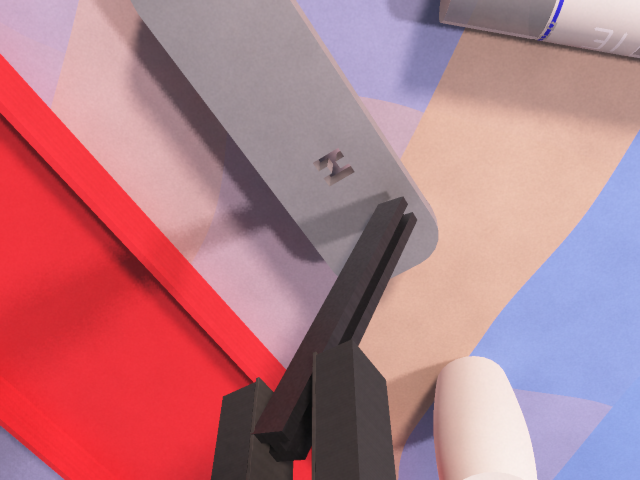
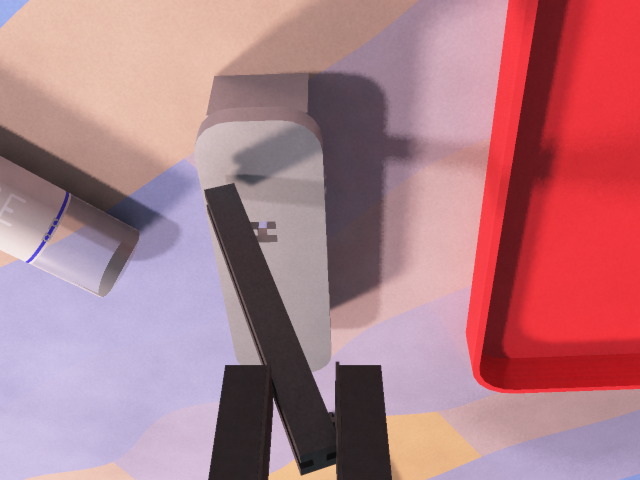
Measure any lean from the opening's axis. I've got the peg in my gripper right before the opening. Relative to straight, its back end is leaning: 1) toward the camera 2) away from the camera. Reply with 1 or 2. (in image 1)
2

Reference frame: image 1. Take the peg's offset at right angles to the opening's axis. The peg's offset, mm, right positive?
17.2 mm

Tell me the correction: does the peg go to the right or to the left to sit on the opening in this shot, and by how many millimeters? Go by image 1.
To the left, 17.2 millimeters

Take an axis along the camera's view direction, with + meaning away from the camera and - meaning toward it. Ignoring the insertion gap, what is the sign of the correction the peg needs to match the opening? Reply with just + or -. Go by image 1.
-

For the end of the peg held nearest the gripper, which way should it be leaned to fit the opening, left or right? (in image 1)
right
